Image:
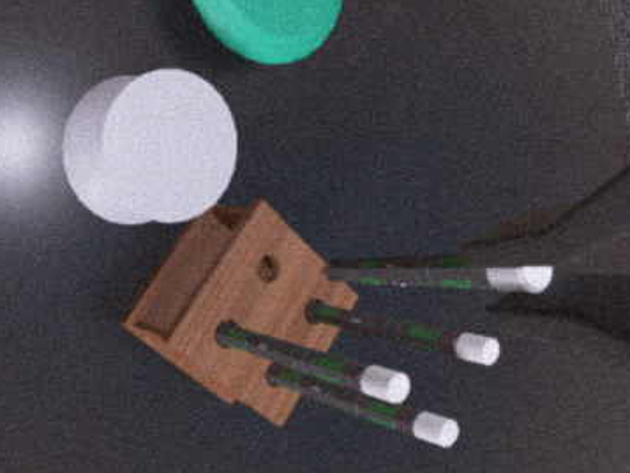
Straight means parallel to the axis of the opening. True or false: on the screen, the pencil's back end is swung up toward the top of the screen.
True
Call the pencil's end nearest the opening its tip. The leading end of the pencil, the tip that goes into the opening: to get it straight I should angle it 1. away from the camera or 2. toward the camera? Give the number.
2
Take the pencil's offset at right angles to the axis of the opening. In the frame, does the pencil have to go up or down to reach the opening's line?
It has to go down in the frame.
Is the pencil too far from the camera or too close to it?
Too far from the camera, by 3 mm.
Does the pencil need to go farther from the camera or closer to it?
Closer to the camera, by 3 mm.
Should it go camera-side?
Yes.
